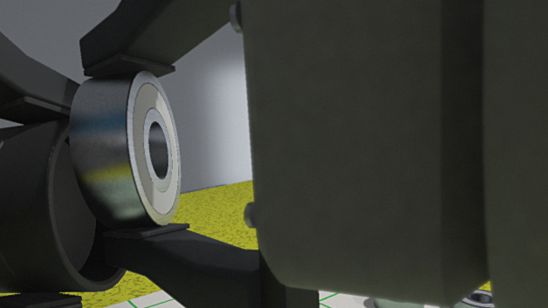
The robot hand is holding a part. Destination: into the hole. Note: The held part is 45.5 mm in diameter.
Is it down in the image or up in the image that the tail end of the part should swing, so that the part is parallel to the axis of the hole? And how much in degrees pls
0°
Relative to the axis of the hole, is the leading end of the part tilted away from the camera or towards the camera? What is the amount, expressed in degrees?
1° towards
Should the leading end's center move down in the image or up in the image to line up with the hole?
down
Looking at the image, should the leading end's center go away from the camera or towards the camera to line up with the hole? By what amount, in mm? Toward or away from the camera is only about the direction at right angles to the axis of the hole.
5.3 mm towards
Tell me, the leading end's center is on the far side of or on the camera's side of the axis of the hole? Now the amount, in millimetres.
5.3 mm to the far side
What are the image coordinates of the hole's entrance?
(102, 205)
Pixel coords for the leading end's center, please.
(111, 156)
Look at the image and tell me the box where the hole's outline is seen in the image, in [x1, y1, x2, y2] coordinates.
[55, 127, 134, 281]
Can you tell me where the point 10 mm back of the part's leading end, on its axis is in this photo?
(141, 152)
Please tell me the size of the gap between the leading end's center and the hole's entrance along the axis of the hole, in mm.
2.3
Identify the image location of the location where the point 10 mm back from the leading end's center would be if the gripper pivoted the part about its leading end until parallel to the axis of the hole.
(141, 152)
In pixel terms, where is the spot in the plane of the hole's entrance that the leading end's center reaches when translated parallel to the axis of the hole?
(104, 156)
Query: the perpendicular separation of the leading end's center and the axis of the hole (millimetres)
15.6
